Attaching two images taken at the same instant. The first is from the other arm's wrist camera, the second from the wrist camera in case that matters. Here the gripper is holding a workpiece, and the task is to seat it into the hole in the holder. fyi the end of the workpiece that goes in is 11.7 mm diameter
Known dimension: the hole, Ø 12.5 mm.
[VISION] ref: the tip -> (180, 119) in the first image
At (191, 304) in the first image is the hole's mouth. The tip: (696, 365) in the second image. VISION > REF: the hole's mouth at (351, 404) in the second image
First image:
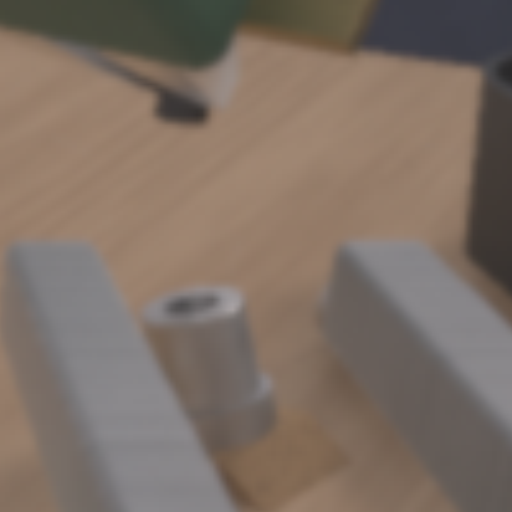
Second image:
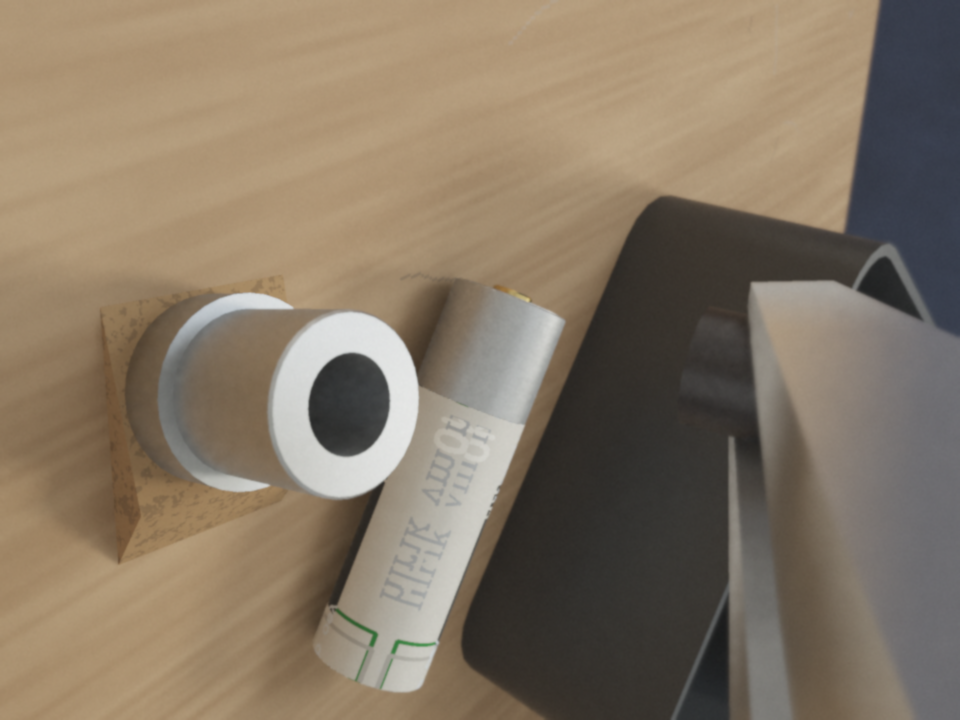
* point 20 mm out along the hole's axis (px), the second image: (474, 419)
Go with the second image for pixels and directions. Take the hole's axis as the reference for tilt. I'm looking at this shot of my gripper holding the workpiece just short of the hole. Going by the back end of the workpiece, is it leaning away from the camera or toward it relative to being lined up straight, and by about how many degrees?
Away from the camera, 19°
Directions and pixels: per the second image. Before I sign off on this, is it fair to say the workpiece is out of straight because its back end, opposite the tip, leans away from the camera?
Yes
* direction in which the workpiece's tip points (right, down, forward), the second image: [-0.89, -0.24, 0.40]
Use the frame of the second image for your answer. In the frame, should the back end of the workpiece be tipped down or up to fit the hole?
up
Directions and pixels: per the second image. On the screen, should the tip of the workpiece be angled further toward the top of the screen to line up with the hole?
No
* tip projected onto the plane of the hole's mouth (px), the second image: (420, 350)
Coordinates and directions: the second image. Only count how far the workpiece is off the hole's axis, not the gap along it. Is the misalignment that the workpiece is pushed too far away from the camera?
Yes
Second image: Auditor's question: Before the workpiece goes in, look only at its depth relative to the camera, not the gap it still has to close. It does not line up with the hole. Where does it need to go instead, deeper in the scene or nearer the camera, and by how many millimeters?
Nearer the camera, 10.5 mm
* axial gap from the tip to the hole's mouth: 39.0 mm
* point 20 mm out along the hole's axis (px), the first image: (172, 219)
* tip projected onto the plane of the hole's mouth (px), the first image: (214, 283)
